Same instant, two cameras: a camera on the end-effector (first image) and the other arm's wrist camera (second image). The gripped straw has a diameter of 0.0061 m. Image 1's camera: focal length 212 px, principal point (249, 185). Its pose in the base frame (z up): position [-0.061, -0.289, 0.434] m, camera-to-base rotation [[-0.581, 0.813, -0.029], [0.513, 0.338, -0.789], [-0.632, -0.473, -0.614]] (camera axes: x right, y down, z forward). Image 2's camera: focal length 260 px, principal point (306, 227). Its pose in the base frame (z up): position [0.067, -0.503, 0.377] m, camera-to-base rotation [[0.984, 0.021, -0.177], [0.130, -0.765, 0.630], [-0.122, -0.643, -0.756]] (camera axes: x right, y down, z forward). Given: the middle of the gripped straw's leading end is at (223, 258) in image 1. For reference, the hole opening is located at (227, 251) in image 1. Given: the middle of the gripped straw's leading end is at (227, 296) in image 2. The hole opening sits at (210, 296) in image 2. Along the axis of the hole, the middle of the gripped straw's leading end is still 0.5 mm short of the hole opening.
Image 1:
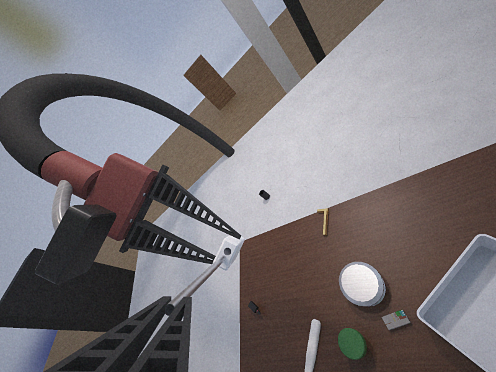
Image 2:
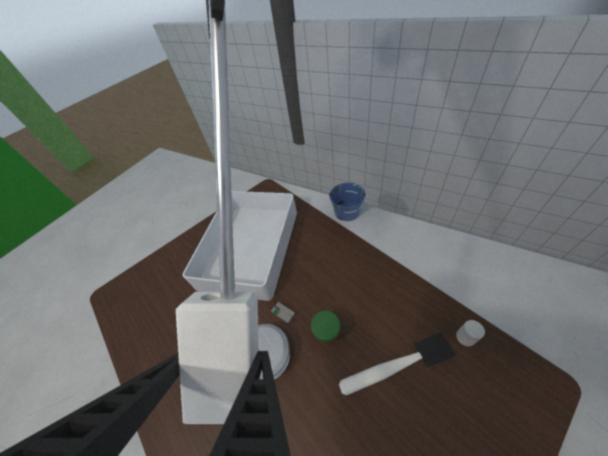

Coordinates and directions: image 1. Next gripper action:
Move the gripped straw 4.4 mm to the right and 6.8 mm toward the top of the picture. Then slide it straight in.
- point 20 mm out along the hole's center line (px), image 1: (223, 255)
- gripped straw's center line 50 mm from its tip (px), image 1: (209, 271)
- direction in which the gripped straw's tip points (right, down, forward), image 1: [0.11, 0.11, 0.99]
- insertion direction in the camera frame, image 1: [0.11, 0.11, 0.99]
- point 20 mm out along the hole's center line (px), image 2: (208, 252)
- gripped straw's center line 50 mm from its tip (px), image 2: (223, 182)
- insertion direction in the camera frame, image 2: [0.00, 0.99, 0.12]
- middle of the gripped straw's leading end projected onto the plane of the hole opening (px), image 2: (228, 297)
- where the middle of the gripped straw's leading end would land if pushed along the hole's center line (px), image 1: (223, 258)
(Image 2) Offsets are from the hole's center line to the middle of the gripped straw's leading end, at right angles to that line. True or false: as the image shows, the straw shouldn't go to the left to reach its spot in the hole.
False
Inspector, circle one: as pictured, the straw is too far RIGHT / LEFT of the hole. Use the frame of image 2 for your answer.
Right
